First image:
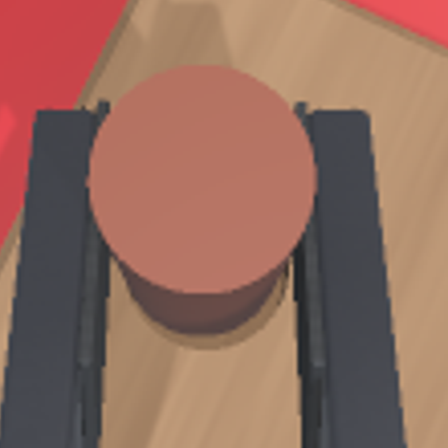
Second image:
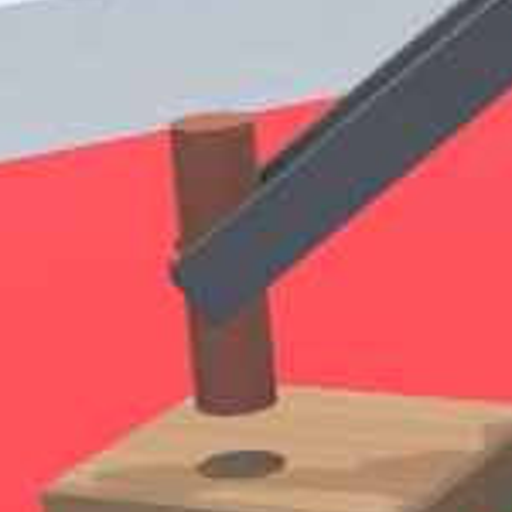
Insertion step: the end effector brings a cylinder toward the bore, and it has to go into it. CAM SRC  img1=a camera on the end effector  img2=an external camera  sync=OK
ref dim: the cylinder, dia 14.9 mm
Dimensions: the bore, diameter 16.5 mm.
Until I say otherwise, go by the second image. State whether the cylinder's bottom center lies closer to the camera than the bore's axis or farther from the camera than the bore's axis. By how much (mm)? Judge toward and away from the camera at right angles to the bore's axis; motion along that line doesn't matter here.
0.6 mm closer
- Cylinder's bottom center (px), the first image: (201, 254)
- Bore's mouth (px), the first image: (206, 264)
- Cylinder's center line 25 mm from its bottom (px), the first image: (201, 223)
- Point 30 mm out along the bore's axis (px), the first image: (207, 231)
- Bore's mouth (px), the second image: (241, 465)
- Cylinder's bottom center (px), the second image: (236, 402)
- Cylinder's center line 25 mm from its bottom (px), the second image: (224, 267)
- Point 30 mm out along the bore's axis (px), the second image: (227, 305)
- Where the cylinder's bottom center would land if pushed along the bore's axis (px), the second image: (241, 466)
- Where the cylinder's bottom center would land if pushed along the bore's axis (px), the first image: (201, 265)
